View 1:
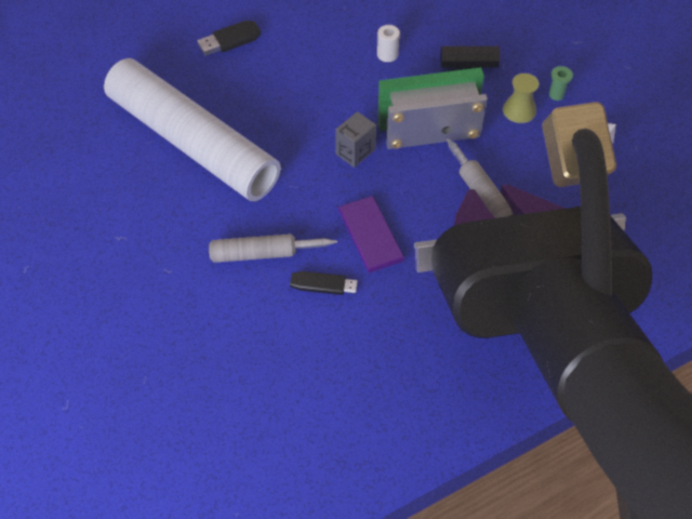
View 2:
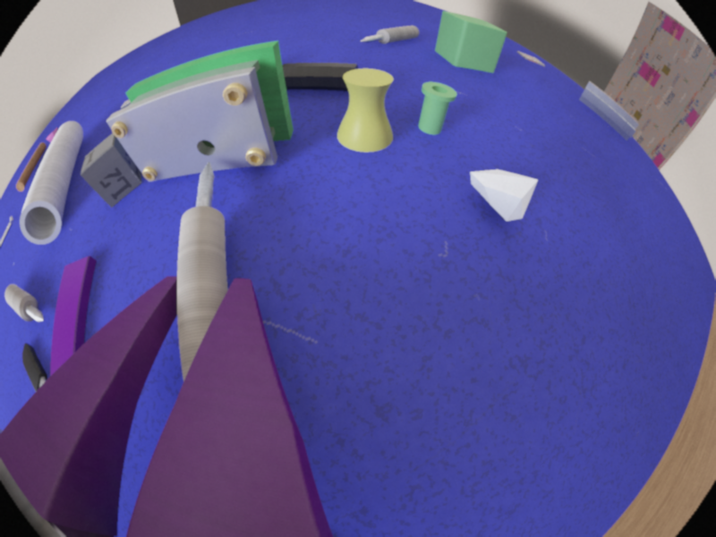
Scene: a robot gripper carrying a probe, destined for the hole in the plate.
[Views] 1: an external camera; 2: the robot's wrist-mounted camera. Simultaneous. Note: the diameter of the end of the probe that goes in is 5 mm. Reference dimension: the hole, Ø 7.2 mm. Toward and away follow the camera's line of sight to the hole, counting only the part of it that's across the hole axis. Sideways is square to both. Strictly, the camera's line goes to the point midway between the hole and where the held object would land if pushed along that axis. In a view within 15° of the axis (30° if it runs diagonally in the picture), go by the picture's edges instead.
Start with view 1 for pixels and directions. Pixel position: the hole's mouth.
(446, 130)

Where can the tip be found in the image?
(446, 138)

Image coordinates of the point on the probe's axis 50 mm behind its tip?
(487, 194)

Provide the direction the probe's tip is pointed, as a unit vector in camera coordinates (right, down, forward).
[-0.45, -0.75, 0.49]

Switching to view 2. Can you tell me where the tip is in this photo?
(209, 162)

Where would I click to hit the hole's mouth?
(206, 148)

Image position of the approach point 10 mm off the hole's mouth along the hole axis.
(195, 168)

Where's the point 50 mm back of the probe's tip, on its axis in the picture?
(202, 296)

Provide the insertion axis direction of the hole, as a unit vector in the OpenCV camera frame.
[0.01, -0.91, 0.42]

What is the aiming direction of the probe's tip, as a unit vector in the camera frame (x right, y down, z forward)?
[-0.29, -0.87, 0.40]

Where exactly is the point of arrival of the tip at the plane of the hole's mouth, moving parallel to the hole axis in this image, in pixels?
(211, 158)

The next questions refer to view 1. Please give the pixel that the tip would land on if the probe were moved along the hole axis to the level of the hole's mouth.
(446, 135)

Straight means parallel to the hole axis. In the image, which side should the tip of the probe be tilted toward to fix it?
Right

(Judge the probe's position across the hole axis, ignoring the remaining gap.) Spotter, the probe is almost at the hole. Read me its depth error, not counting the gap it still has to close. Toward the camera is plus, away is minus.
-4.9 mm

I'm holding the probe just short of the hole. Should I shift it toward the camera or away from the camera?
I should shift it toward the camera.

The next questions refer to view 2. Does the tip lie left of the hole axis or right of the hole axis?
Right
